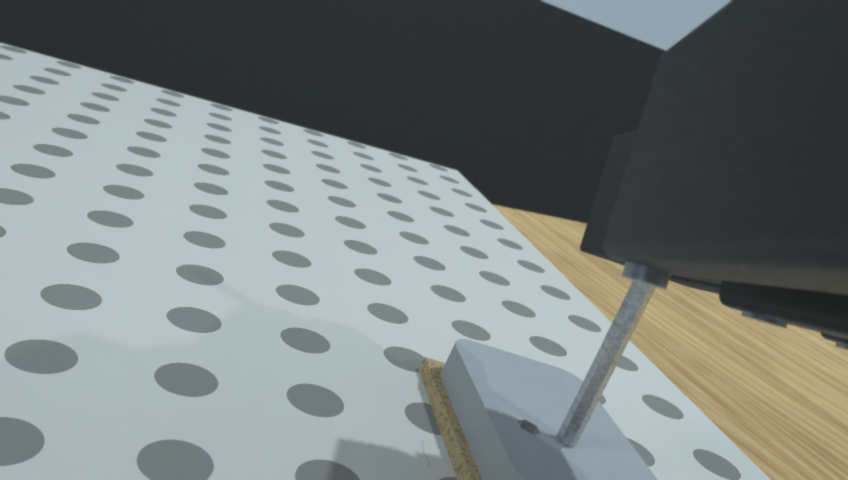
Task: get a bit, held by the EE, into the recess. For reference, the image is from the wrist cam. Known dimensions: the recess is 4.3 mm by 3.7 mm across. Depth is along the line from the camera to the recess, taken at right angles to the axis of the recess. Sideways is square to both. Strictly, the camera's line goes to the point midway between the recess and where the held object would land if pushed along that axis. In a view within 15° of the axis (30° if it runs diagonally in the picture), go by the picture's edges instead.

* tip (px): (565, 441)
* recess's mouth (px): (529, 426)
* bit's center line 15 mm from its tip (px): (605, 362)
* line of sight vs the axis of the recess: 66.4°
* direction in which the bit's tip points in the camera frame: [-0.36, 0.89, 0.27]
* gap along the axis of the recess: 0.2 mm
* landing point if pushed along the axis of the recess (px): (565, 442)
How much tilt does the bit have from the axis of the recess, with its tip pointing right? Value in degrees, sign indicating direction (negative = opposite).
1.5
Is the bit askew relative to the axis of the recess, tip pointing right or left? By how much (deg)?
right, 1.5°
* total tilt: 2.1°
